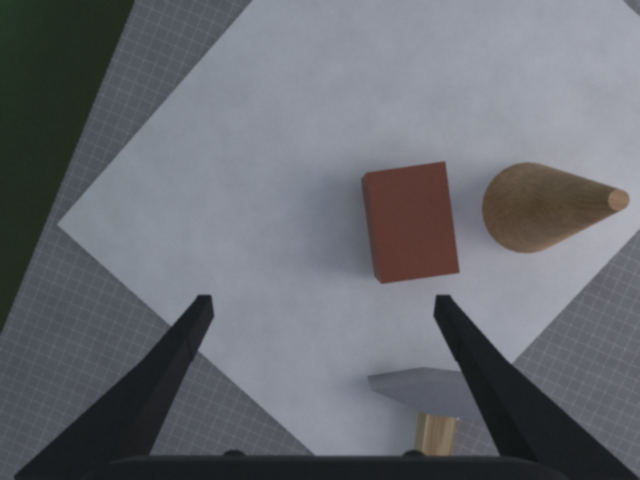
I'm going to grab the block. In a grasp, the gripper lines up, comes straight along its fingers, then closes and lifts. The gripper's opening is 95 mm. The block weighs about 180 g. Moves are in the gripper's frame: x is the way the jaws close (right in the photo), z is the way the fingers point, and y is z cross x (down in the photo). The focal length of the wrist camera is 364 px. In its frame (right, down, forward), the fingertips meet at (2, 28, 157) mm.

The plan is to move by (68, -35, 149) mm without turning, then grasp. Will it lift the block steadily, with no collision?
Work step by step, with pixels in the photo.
Open fingertips: (349, 161) and (473, 161)
Their height above the table: 33 mm
Way in: clear.
The fingers overlap it by 7 mm from their tips.
They only catch its edge, so the first finger pushes it aside.
Answer: No.

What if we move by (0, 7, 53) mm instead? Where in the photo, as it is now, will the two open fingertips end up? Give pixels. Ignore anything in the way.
(240, 265) and (406, 265)

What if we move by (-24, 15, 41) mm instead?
(193, 288) and (365, 288)
